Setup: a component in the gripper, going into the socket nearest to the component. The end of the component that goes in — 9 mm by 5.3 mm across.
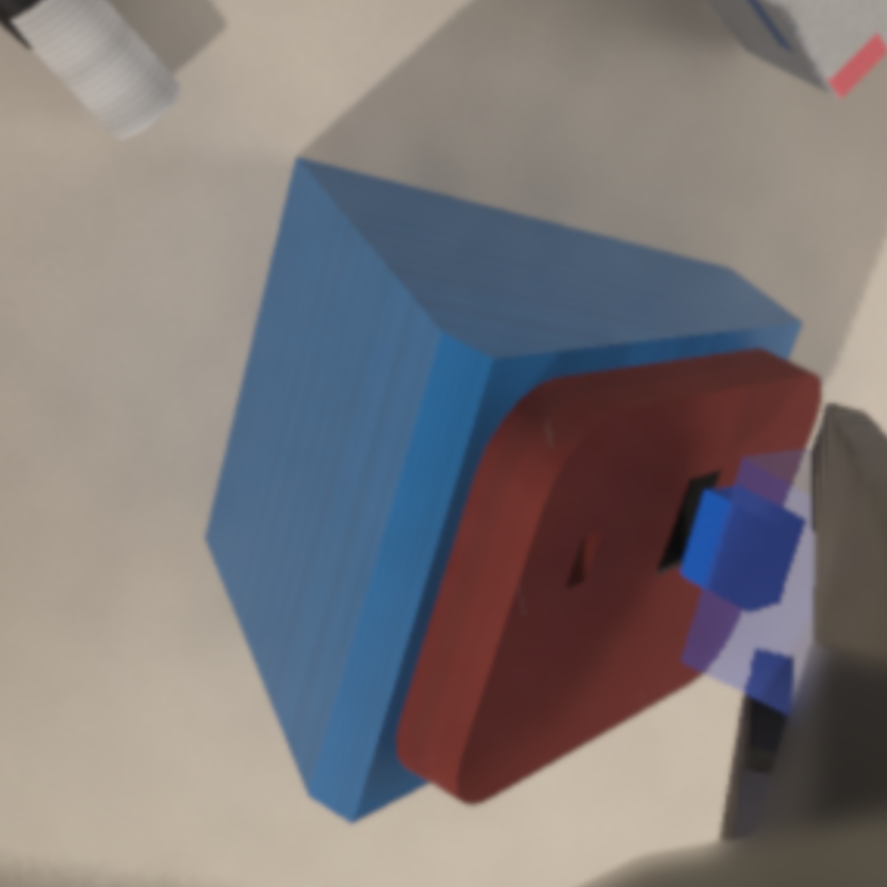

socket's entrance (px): [688, 522]
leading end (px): [707, 528]
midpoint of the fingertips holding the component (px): [802, 557]
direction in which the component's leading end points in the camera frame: [-0.79, -0.43, 0.43]
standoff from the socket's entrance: 3.8 mm
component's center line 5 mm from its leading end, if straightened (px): [751, 551]
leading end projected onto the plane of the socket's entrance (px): [675, 511]
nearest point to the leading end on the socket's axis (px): [720, 539]
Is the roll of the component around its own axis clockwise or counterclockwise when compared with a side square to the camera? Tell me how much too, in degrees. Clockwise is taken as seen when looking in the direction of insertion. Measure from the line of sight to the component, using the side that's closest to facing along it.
counterclockwise, 22 deg
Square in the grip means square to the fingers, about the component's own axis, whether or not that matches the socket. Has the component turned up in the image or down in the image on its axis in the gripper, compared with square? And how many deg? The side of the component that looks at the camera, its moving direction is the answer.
up, 4 deg
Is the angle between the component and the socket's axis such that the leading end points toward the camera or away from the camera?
away
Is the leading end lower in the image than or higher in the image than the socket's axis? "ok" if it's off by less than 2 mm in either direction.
ok
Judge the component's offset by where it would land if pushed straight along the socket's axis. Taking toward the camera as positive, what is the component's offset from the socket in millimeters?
4.7 mm
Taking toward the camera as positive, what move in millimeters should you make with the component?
-4.7 mm
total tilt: 10 deg
